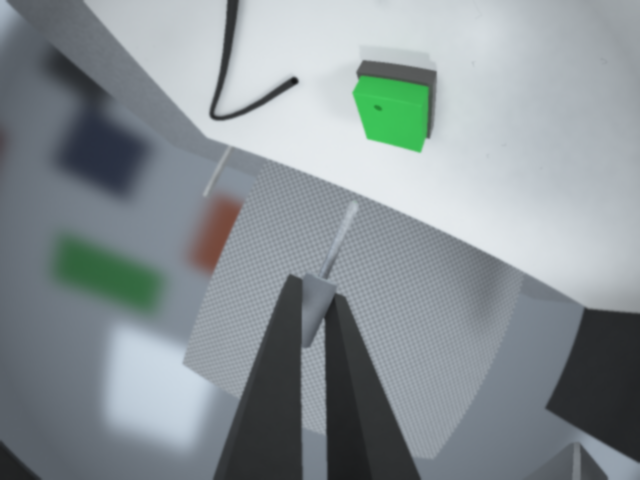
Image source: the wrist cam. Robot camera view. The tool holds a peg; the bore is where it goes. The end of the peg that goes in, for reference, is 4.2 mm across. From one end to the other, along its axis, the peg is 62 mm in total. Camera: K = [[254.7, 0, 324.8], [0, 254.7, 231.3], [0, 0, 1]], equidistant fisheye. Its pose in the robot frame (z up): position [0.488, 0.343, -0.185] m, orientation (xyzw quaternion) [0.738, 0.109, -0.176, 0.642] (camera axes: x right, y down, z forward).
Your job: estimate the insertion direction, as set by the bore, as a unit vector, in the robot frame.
[0.00, 0.00, -1.00]
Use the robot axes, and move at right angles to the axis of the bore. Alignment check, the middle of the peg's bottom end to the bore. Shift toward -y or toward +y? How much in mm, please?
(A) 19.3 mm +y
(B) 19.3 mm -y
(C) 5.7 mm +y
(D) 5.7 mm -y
D
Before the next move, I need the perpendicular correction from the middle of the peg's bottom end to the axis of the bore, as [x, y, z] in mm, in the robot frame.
[-7.9, -5.7, 0.0]
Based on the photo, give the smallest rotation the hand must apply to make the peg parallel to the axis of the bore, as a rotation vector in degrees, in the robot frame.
[0, 0, 0]
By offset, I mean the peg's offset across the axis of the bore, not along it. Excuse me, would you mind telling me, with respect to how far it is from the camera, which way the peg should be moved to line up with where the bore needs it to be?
Farther from the camera
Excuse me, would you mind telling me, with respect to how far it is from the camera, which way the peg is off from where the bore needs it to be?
Too near the camera
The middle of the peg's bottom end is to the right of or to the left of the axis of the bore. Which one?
right
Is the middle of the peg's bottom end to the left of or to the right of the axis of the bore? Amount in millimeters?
right, 7.3 mm
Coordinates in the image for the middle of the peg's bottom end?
(355, 201)
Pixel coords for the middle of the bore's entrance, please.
(377, 108)
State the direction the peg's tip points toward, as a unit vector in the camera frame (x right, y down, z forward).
[0.40, -0.91, 0.11]
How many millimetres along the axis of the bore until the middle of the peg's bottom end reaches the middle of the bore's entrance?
52.0 mm
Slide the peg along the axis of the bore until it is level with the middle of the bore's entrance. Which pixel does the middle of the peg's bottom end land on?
(394, 107)
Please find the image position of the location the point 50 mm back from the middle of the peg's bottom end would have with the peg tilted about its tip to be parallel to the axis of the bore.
(306, 314)
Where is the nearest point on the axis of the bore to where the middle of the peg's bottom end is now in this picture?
(337, 198)
